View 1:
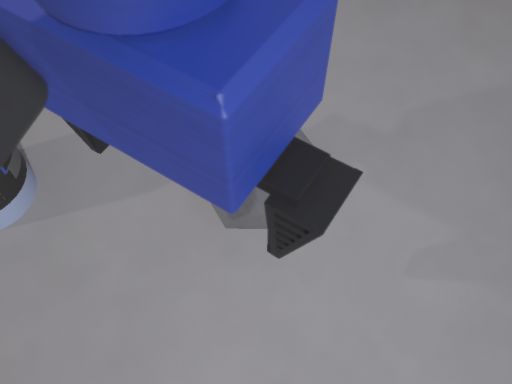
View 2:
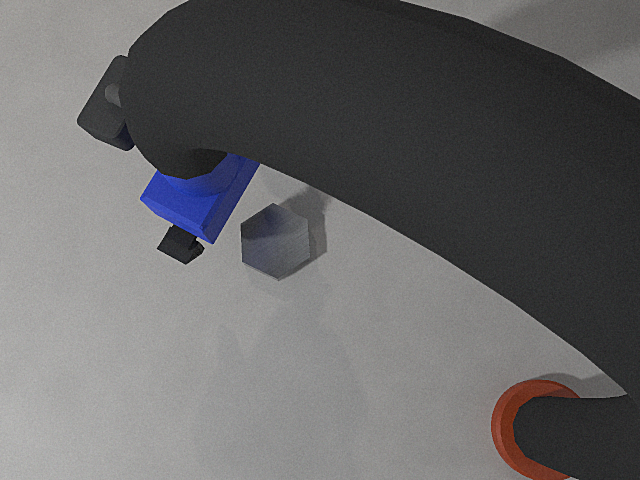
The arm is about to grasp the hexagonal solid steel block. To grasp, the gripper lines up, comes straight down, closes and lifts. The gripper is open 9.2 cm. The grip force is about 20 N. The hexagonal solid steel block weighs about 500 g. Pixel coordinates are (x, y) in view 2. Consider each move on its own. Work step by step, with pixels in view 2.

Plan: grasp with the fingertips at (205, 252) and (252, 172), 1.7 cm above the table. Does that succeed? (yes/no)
Way in: clear.
Between the pads: nothing. They close 0.8 cm to the side of it.
Answer: no

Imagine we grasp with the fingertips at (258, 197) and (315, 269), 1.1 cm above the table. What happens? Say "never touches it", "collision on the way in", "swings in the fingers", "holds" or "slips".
Way in: clear.
The fingers overlap it by 0.7 cm from their tips.
Width at the pads: 6.5 cm
Once gripped, the pads press on it head-on.
Weight: about 500 g
Center of mass: (275, 242), 1.4 cm horizontally from the middle of where it's gripped
The pads can hold that.
Answer: holds

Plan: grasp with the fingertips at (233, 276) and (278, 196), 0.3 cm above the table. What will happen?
Way in: clear.
The fingers overlap it by 1.4 cm from their tips.
Width at the pads: 6.5 cm
Once gripped, the pads press on it head-on.
Weight: about 500 g
Center of mass: (275, 242), 2.1 cm horizontally from the middle of where it's gripped
The pads can hold that.
Answer: It's held firmly, and lifts cleanly.

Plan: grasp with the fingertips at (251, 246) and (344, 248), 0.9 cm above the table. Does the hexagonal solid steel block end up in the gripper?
Way in: a finger hits the hexagonal solid steel block at (249, 251).
Answer: No.

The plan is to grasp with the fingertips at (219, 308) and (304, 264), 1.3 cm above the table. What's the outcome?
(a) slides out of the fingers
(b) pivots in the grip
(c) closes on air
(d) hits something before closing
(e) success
Way in: a finger hits the hexagonal solid steel block at (301, 257).
Answer: d
